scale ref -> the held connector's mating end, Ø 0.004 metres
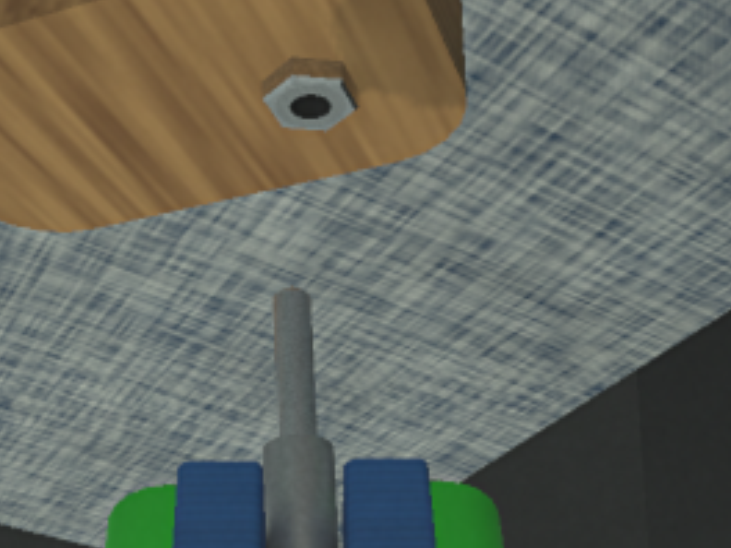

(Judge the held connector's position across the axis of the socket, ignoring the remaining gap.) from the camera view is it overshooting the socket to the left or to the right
to the left
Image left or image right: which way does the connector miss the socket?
Image left
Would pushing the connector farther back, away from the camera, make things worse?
No
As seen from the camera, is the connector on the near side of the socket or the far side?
near
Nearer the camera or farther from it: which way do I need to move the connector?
Farther from it.
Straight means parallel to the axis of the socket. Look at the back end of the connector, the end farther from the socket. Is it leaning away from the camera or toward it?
Toward it
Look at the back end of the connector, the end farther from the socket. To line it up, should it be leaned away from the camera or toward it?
Away
